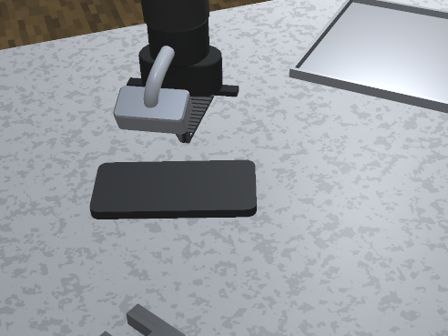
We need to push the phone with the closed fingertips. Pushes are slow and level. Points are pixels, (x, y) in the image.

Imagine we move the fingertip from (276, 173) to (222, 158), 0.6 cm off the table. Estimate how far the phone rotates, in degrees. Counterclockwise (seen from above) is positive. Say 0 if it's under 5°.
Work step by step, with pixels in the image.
In the image, it goes mostly left.
The center of mass is at (174, 188).
The push's line passes above the center of mass.
Pushing left, above the center of mass, turns it counterclockwise.
Answer: 18
